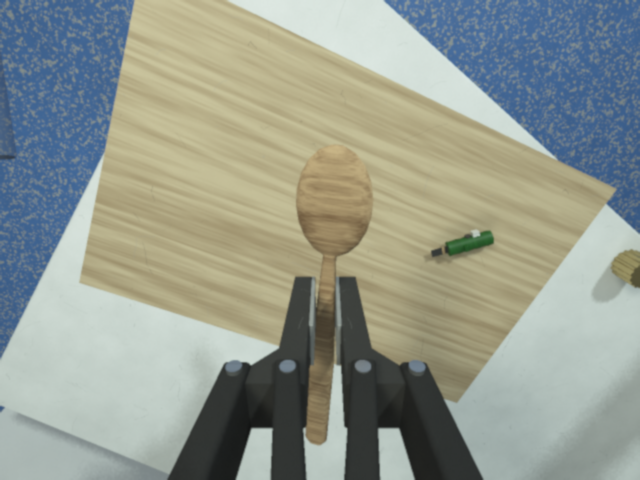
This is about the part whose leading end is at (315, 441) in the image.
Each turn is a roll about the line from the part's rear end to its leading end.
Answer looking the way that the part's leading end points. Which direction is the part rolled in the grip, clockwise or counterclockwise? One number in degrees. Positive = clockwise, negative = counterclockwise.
+14.2
